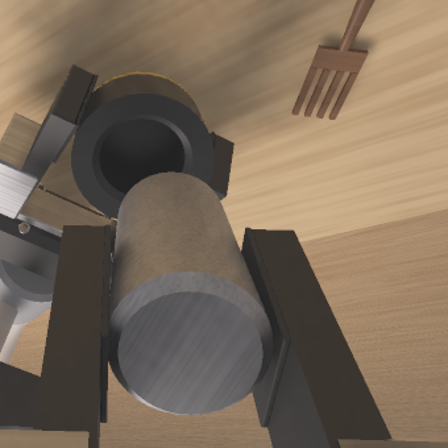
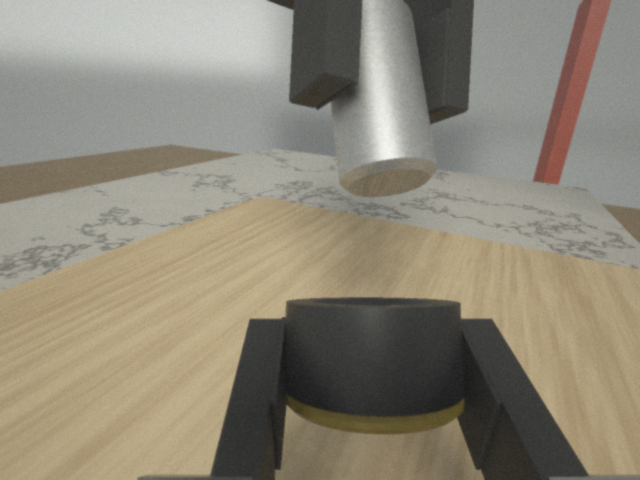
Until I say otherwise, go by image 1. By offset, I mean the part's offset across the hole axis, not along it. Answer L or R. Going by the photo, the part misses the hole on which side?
R

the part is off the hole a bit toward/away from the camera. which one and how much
away, 1.8 mm

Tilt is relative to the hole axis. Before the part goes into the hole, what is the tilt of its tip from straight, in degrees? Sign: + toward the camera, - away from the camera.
-8°

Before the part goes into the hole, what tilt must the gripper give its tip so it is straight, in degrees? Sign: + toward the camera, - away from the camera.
+8°
